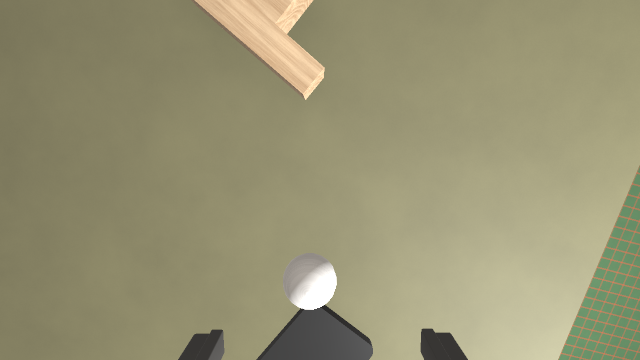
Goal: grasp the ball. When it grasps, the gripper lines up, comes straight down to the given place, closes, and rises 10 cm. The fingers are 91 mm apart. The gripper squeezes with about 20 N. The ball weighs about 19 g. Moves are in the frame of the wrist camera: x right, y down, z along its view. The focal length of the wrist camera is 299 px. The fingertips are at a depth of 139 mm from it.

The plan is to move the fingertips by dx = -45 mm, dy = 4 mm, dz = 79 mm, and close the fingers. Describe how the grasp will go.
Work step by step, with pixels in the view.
Open fingertips: (197, 287) and (322, 287)
Their height above the table: 24 mm
Way in: a finger hits the ball at (323, 289).
Answer: A finger hits the ball on the way in.

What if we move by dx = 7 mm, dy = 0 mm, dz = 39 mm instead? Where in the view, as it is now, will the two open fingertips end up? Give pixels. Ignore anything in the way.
(256, 305) and (409, 304)

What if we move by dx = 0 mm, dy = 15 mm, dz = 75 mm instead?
(258, 305) and (385, 304)

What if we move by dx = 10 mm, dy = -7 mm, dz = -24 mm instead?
(229, 357) and (466, 355)

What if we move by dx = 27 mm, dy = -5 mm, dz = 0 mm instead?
(282, 329) and (478, 328)

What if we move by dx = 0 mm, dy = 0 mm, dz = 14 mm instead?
(233, 326) and (411, 325)
